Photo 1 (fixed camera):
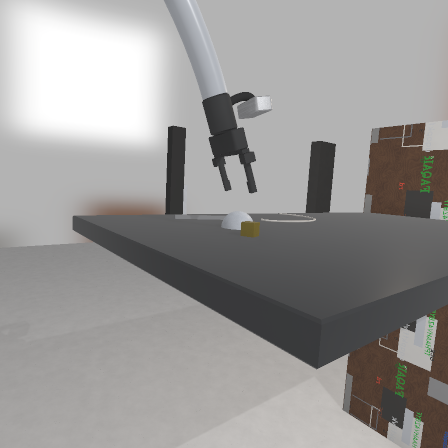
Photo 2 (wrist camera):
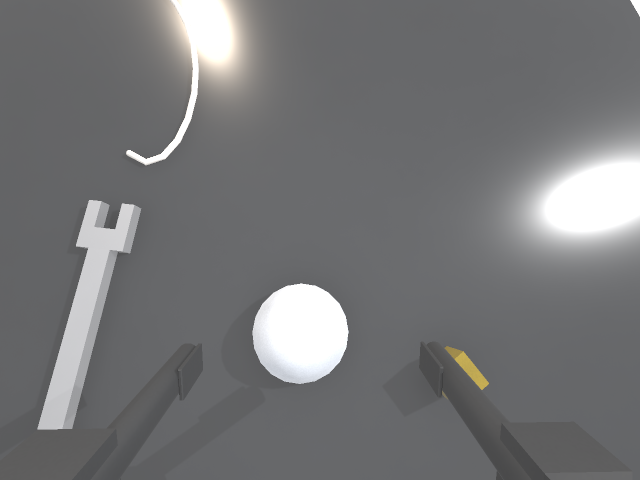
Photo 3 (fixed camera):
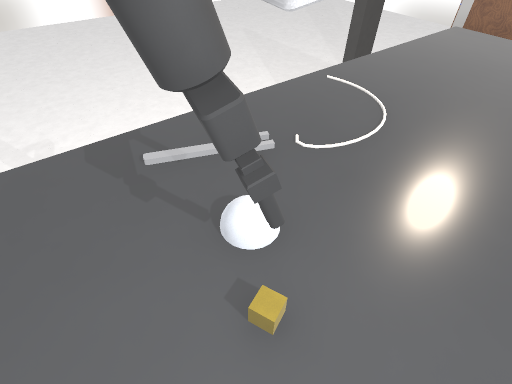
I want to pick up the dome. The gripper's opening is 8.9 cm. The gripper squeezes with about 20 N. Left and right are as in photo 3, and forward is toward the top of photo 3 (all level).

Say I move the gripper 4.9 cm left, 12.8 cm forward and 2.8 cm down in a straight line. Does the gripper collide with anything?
No
